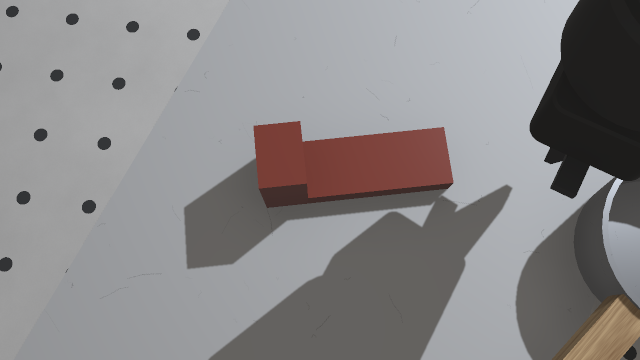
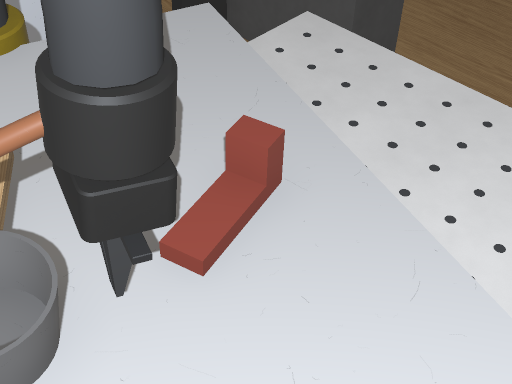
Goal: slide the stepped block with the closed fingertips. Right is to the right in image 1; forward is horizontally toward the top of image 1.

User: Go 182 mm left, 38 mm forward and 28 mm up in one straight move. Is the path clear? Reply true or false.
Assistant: true
